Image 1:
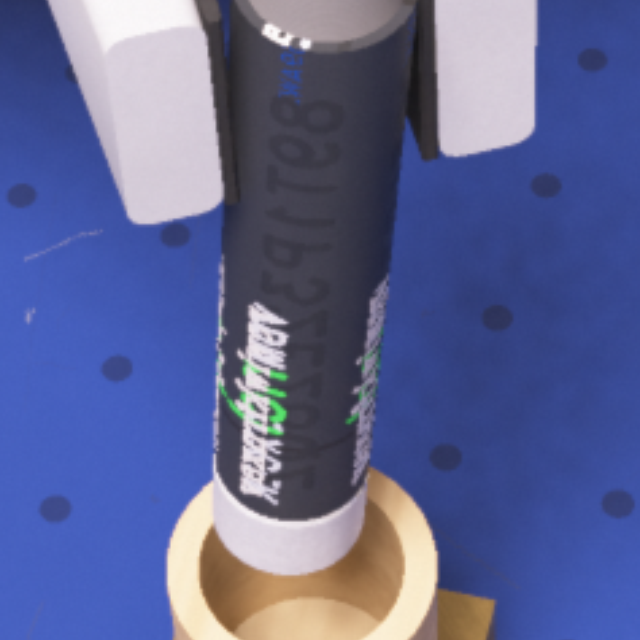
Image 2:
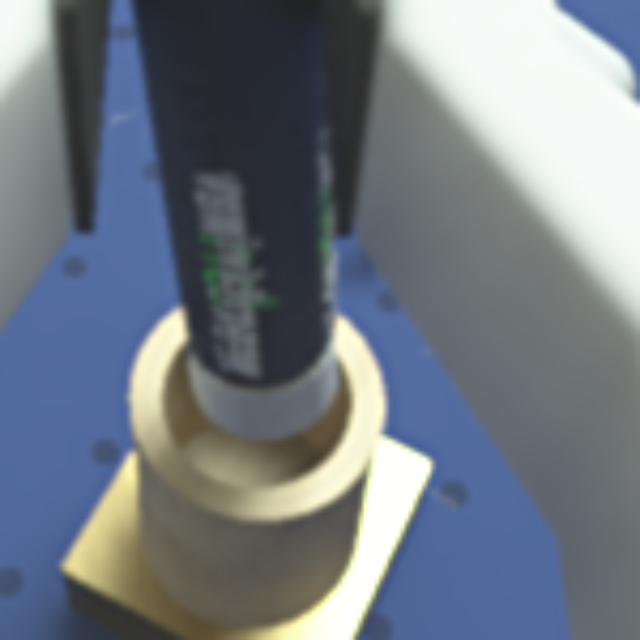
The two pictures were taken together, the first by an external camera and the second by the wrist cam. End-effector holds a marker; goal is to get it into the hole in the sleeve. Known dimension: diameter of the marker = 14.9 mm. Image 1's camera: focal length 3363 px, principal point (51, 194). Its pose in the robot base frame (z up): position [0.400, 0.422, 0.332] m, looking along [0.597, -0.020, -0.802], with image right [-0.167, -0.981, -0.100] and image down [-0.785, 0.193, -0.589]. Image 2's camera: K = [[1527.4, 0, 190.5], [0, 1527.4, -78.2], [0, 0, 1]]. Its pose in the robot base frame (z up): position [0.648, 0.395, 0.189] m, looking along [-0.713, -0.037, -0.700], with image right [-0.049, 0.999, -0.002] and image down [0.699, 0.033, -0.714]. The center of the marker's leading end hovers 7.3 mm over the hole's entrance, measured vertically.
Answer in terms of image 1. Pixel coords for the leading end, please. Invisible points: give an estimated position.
(287, 514)

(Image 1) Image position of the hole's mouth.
(301, 565)

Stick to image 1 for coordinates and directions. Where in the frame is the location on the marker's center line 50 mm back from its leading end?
(309, 208)

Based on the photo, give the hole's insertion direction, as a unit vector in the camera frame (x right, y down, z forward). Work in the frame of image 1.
[0.10, 0.59, 0.80]

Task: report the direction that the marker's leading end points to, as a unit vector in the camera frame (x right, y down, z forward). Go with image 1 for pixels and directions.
[0.02, 0.60, 0.80]

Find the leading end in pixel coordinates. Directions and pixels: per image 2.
(265, 376)

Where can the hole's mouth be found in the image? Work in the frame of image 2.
(256, 395)

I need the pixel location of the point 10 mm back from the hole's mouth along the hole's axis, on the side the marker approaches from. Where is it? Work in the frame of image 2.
(259, 346)

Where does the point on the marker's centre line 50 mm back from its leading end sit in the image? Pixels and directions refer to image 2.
(233, 57)

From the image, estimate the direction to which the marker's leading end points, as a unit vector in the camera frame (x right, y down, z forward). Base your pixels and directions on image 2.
[0.08, 0.71, 0.69]

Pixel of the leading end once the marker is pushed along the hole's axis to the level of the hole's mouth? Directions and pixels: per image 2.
(263, 411)

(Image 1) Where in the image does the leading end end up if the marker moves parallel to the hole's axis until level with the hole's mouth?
(290, 552)

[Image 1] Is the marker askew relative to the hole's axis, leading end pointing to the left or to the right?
left

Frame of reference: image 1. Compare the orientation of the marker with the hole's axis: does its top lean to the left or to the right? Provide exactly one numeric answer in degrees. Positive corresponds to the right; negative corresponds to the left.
5

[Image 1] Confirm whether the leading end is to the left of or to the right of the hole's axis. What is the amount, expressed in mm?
left, 1 mm

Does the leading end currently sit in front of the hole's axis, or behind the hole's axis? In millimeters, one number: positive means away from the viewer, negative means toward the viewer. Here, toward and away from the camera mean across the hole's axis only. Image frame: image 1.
2

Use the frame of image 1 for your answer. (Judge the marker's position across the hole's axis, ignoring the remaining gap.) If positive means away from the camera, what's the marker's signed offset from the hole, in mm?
+2 mm
